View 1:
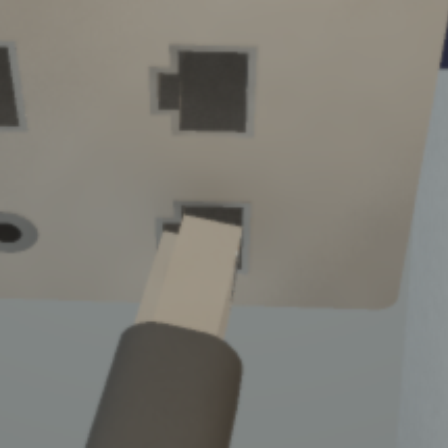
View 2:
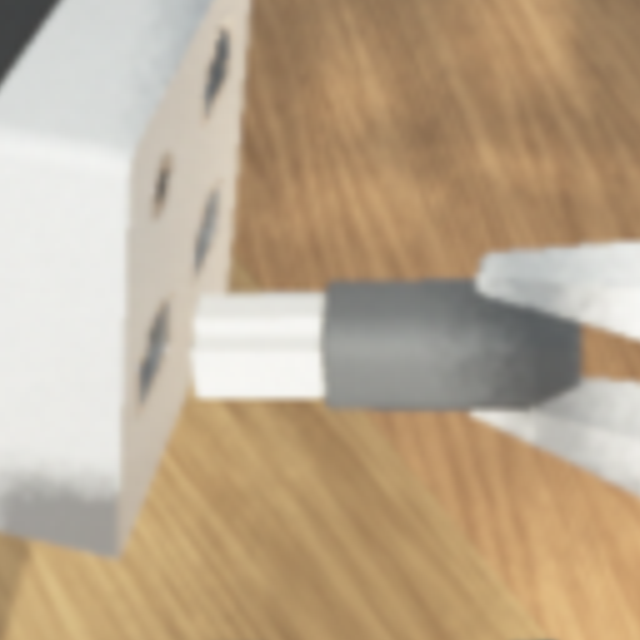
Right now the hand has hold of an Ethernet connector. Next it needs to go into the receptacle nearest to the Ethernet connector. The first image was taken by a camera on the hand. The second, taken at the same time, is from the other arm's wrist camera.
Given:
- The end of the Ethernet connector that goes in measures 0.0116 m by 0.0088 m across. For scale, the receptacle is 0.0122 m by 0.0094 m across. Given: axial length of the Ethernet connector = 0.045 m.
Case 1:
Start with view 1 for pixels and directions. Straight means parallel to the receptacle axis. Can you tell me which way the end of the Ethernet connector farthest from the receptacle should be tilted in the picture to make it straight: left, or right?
Right

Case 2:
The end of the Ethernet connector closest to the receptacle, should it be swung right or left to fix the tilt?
It should be swung left.

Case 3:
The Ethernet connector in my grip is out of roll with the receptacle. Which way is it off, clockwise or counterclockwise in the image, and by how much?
Clockwise, by 3°.

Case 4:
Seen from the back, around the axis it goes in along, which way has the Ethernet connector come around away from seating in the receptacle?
Clockwise

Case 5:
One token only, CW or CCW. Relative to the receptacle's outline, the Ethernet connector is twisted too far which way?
CW

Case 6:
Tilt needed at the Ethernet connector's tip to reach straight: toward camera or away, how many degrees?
Toward, 6°

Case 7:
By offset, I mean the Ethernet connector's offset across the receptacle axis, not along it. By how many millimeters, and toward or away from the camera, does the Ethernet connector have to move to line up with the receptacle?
3.7 mm away from the camera.

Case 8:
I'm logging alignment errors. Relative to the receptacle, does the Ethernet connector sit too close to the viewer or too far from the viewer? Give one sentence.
It sits too close to the viewer.
